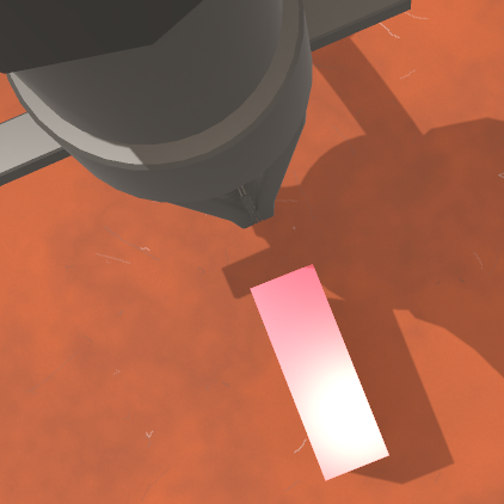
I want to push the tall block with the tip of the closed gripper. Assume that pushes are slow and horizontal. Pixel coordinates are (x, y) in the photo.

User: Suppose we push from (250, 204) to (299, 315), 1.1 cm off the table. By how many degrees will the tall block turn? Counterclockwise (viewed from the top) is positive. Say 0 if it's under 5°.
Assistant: 0

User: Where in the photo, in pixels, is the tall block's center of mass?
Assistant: (325, 377)
